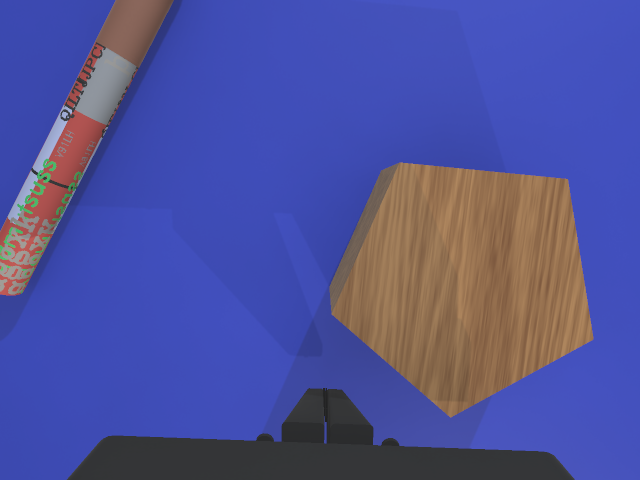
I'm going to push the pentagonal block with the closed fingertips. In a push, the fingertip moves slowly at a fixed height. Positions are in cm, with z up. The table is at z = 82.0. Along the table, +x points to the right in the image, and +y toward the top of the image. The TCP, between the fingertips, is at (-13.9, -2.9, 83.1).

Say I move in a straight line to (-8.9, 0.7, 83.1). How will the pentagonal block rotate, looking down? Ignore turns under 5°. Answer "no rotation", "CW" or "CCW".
CCW

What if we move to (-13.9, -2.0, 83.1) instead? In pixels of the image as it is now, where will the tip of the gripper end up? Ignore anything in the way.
(324, 371)
